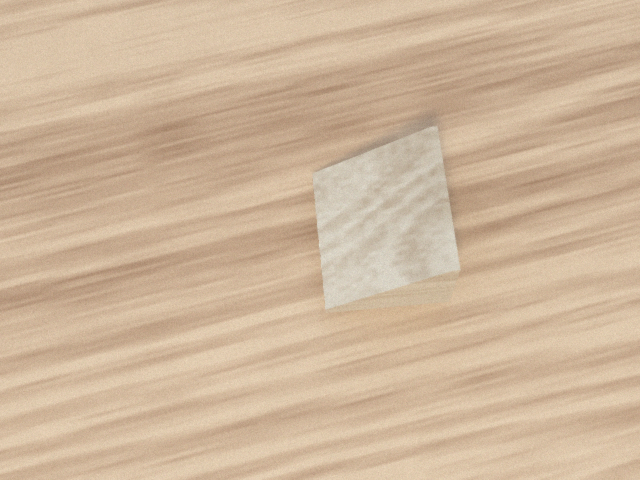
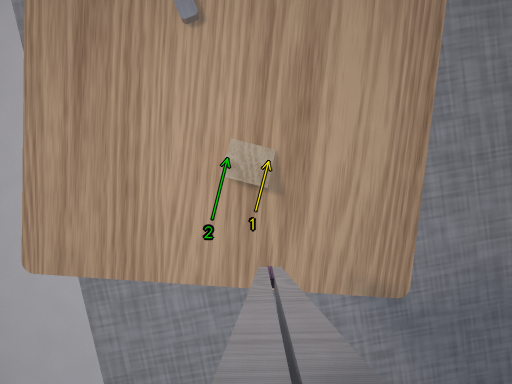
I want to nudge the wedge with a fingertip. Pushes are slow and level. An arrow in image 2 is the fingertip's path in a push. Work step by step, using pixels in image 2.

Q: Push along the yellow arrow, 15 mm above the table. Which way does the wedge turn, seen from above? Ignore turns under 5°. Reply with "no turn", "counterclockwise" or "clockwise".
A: Center of mass: (247, 167)
Path: (255, 210) to (268, 161)
Looking along the push, its line passes 18 mm right of the center of mass.
Pushing on the right turns it counterclockwise.
Answer: counterclockwise
